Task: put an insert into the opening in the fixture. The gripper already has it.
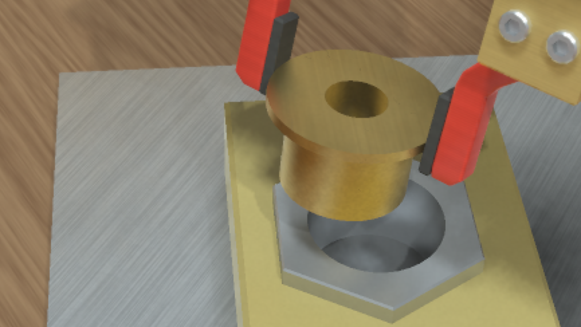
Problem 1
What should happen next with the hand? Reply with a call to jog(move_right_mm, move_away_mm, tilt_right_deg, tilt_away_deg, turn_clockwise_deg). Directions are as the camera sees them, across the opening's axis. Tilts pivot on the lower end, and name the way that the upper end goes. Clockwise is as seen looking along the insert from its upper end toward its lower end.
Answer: jog(6.8, 1.2, -4, -7, 0)
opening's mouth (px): (376, 220)
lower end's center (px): (343, 179)
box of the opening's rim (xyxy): [307, 171, 445, 272]
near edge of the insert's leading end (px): (339, 220)
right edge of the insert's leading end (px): (406, 188)
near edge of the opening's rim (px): (372, 272)
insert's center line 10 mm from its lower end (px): (350, 135)
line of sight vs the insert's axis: 52 degrees
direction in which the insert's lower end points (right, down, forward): [-0.12, 0.80, 0.58]
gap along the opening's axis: 11.2 mm
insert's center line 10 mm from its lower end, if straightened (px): (345, 139)
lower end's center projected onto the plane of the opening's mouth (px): (340, 221)
